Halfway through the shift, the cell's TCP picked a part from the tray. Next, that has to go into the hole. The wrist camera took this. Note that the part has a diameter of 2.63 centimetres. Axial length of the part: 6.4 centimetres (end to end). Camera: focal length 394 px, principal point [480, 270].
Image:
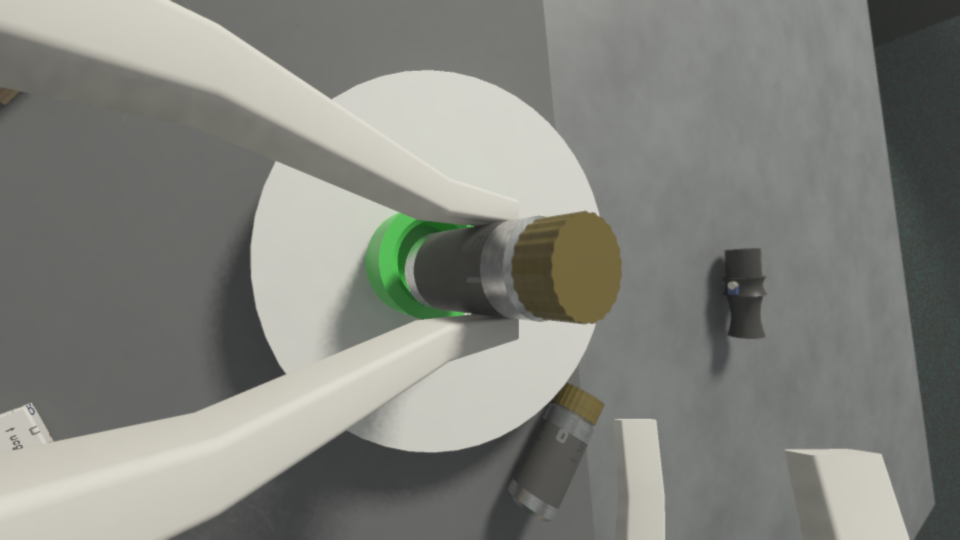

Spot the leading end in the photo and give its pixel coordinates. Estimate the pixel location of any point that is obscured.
[436, 271]
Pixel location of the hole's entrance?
[439, 261]
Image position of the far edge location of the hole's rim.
[477, 260]
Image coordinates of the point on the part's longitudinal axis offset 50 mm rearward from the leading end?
[541, 268]
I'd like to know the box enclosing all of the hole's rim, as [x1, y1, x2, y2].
[398, 219, 477, 303]
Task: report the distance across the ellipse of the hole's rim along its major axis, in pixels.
83 px
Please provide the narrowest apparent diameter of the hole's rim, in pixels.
78 px
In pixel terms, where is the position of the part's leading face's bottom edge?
[437, 303]
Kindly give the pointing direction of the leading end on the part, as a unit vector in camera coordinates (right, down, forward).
[-0.61, 0.01, 0.79]
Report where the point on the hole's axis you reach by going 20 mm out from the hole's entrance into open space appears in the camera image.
[462, 260]
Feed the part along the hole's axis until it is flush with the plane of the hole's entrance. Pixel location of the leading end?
[431, 271]
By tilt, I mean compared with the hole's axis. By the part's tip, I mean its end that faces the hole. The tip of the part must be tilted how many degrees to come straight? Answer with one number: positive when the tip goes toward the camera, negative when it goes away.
-11°
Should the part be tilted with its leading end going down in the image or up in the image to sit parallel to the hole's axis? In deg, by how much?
up, 1°
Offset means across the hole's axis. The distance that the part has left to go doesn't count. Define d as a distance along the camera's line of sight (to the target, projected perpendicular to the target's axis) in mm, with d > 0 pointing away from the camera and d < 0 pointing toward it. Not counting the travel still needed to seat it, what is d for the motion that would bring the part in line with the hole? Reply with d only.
3.5
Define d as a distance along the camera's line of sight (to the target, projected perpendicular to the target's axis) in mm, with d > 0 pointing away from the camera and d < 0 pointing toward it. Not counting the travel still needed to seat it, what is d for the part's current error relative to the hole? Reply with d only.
-3.5
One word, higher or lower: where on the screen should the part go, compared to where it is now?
higher
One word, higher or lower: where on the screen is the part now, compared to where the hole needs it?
lower
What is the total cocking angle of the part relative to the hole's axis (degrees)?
11°
